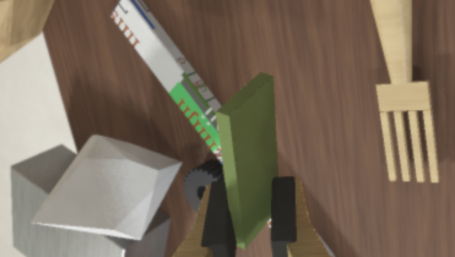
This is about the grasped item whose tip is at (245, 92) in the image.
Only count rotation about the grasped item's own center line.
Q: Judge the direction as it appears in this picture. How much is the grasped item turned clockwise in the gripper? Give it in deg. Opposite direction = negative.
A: 31
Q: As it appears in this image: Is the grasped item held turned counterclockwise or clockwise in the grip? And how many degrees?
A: Clockwise, 31°
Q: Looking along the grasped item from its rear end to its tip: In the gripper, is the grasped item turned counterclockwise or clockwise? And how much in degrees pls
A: Counterclockwise, 31°
